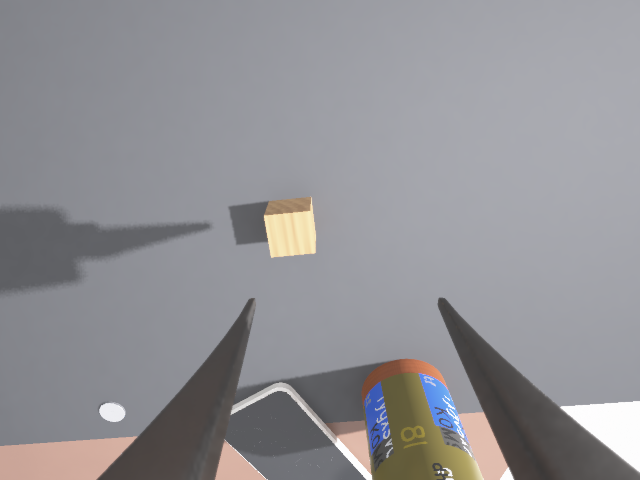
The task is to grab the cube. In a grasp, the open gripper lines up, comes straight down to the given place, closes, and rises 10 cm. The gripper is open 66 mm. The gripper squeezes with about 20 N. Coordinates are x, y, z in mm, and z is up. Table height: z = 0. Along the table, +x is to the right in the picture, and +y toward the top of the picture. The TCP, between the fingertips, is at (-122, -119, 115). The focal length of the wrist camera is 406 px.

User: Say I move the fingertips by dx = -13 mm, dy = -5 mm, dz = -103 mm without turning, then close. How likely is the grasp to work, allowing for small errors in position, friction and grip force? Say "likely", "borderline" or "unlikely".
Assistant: likely

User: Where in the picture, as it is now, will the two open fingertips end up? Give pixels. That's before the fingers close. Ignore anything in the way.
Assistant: (258, 217) and (369, 216)

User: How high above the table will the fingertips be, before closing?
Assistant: 13 mm

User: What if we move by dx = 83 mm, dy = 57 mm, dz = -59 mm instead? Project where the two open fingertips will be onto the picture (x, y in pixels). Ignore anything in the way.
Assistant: (456, 118) and (606, 117)

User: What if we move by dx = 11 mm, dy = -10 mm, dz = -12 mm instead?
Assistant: (290, 308) and (455, 307)

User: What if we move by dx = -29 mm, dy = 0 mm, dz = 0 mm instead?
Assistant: (176, 302) and (358, 301)

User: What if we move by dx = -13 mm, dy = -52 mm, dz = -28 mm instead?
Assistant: (243, 363) and (382, 363)

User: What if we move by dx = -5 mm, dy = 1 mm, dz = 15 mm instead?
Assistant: (235, 324) and (436, 323)

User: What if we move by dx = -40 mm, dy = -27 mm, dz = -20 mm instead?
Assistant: (174, 331) and (326, 330)

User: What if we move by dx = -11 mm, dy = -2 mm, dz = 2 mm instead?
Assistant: (223, 309) and (406, 309)

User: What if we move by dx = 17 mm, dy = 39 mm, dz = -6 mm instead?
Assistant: (300, 193) and (496, 193)
